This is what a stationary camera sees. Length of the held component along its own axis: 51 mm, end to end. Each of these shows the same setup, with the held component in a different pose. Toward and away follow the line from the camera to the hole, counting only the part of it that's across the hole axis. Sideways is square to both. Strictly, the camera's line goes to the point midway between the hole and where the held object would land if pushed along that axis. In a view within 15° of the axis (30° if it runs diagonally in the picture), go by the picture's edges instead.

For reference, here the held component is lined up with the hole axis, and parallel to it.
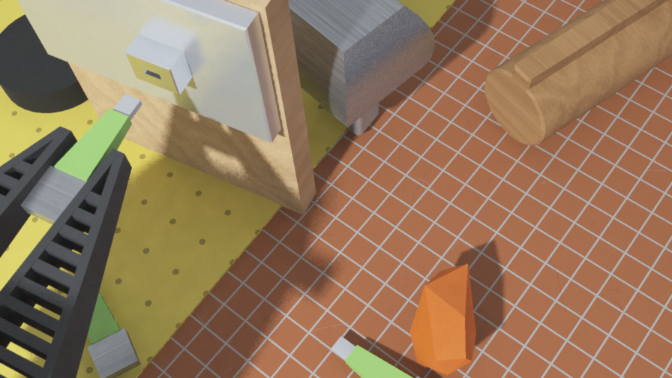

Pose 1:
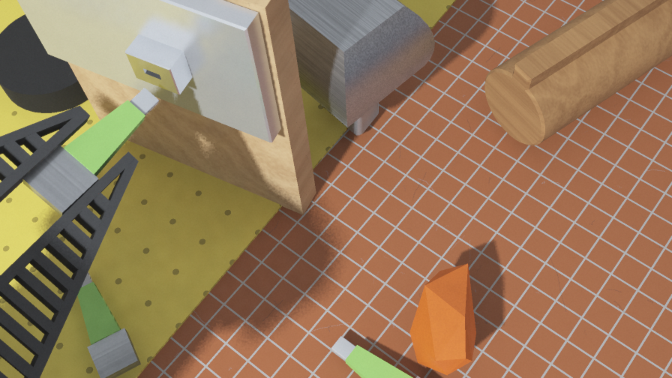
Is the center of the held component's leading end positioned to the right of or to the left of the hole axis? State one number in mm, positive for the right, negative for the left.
4.1
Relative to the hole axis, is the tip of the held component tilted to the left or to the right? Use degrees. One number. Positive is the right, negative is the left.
9
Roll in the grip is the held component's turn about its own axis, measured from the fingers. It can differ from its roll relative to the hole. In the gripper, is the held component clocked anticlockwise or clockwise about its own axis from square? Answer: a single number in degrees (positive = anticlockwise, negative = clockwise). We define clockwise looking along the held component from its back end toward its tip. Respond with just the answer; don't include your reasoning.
8
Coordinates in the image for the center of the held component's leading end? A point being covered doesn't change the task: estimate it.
[151, 95]
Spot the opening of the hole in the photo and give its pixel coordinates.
[152, 74]

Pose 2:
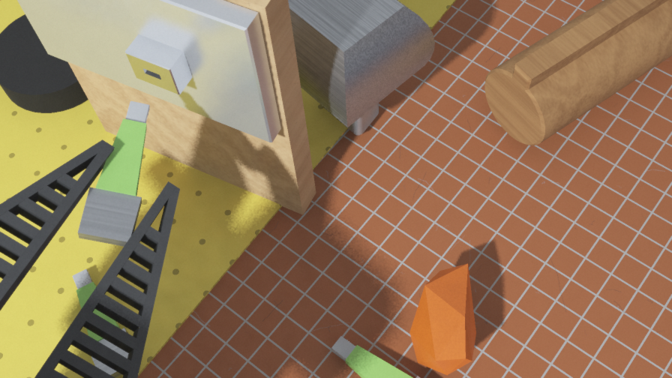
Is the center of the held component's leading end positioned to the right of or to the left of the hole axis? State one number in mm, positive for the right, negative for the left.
2.9
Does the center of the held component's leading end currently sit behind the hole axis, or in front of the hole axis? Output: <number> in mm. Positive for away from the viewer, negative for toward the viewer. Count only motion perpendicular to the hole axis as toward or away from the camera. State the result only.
2.6
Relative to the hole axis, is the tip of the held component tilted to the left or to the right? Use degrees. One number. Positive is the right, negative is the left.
-18
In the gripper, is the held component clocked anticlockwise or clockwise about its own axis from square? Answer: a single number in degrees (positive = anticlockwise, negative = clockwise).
11
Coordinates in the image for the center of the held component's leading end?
[140, 104]
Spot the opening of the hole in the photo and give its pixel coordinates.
[152, 74]

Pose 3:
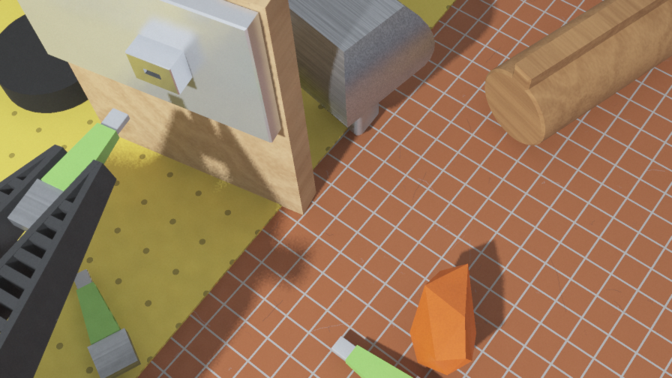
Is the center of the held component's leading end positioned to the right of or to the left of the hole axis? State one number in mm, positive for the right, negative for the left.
-0.4
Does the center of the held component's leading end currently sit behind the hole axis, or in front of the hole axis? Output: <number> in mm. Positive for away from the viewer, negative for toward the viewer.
6.2
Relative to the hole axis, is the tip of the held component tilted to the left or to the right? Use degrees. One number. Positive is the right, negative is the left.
1
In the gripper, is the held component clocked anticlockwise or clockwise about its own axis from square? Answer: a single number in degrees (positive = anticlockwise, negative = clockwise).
-17
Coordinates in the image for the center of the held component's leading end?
[121, 113]
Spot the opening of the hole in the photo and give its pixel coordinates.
[152, 74]

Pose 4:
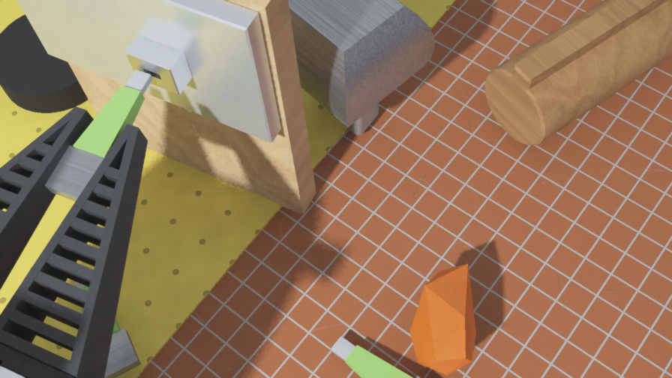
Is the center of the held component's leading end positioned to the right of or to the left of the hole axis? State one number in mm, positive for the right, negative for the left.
-2.2
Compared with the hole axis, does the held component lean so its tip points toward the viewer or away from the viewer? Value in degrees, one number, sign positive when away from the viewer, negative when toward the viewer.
-2
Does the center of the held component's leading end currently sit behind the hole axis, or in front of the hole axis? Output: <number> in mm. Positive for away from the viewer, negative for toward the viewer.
2.2
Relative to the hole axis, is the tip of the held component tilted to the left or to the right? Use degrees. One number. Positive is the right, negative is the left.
-5
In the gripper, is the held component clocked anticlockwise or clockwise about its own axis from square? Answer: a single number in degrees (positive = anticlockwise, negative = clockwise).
0
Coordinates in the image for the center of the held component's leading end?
[144, 74]
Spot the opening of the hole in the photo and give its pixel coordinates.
[152, 74]

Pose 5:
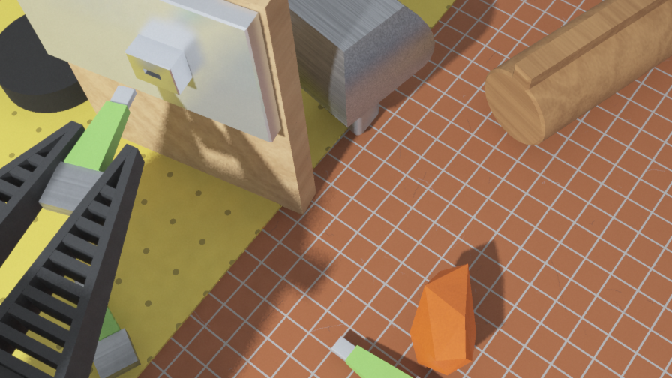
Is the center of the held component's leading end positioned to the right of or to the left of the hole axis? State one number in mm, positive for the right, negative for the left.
-3.6
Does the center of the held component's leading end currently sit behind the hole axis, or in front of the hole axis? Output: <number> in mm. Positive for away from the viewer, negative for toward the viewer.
9.8
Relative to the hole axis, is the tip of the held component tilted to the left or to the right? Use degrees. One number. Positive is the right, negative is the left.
-8
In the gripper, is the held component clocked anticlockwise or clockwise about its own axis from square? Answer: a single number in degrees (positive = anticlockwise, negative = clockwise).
0
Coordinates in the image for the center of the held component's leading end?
[127, 89]
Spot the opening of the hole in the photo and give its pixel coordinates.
[152, 74]

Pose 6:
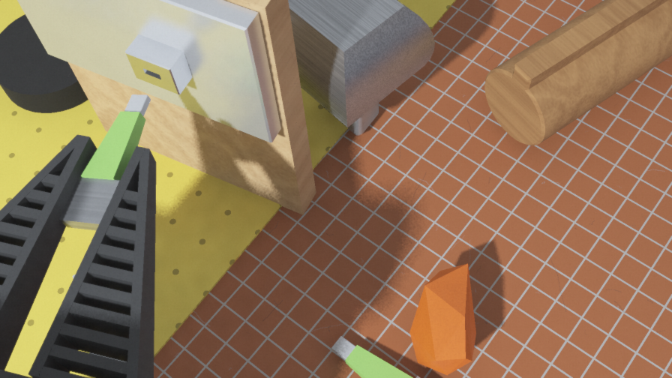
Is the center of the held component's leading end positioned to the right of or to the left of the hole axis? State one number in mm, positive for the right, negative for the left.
1.7
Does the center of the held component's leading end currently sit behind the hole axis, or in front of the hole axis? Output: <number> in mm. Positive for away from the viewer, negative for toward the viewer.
1.0
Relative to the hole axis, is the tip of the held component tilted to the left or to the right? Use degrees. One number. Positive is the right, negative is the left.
-10
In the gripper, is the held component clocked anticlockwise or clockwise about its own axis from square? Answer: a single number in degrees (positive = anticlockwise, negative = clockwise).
14
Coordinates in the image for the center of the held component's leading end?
[141, 97]
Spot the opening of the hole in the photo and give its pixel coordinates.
[152, 74]

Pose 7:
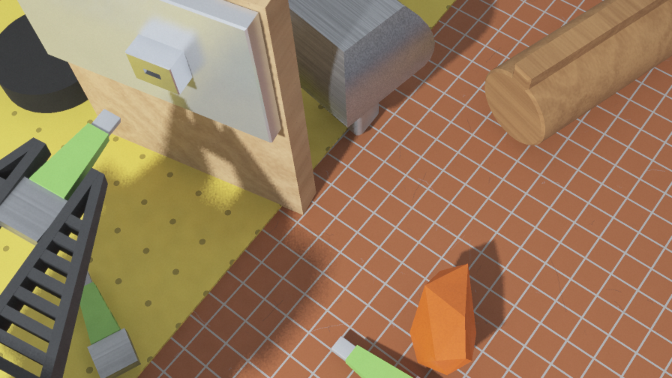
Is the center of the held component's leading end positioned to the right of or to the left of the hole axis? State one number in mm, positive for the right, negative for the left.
-2.3
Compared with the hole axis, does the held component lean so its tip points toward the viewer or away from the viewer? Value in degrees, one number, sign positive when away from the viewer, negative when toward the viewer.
3
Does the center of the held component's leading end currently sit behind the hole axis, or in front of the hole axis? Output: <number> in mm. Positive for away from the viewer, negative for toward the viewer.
1.6
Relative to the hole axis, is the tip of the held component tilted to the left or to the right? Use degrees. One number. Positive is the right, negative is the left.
2
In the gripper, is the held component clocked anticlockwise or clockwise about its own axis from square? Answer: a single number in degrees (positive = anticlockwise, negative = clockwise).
0
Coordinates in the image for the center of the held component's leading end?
[112, 115]
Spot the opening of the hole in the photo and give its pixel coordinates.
[152, 74]
